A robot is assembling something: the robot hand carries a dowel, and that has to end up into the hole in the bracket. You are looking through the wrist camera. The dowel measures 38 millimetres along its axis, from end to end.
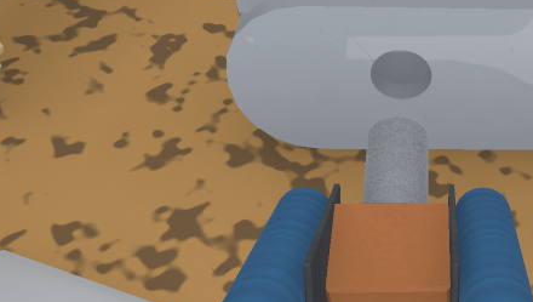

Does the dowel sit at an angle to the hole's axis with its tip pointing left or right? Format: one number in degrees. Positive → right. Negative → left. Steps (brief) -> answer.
Tip at x=397, y=139
30 mm back along its center line: x=392, y=278
If it were straight, that would be at x=390, y=272
The difference has a component of 2.7 px right
At about 6.65 px/mm, that's 2.7 / 6.65 = 0.4 mm
Its back end leans asin(0.4 / 30) = 1° that way, so its tip points left
=> -1
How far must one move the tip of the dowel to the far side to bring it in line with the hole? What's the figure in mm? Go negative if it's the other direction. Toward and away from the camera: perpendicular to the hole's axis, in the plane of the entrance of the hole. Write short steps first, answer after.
Tip at x=397, y=139, hole at x=401, y=75
Gap along the axis ≈ 23.4 mm
Pushed straight in, it lands at x=402, y=61
Its miss has a component of 13.5 px to the near side
Scale that way ≈ 3.98 px/mm
Offset = 13.5 / 3.98 = 3.4 mm
=> 3.4
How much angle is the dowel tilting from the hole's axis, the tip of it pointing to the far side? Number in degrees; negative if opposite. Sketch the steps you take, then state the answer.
Tip at x=397, y=139
30 mm back along its center line: x=392, y=278
If it were straight, that would be at x=390, y=272
The difference has a component of 5.7 px to the far side
At about 4.11 px/mm, that's 5.7 / 4.11 = 1.4 mm
Its back end leans asin(1.4 / 30) = 3° that way, so its tip points to the near side
=> -3
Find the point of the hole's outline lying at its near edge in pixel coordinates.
x=402, y=50
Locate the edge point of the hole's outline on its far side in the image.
x=399, y=99
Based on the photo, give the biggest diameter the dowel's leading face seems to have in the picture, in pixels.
60 px
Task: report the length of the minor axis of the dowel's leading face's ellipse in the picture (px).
43 px
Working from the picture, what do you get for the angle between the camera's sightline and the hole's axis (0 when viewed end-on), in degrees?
37 degrees
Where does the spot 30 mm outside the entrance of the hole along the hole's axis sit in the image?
x=395, y=178
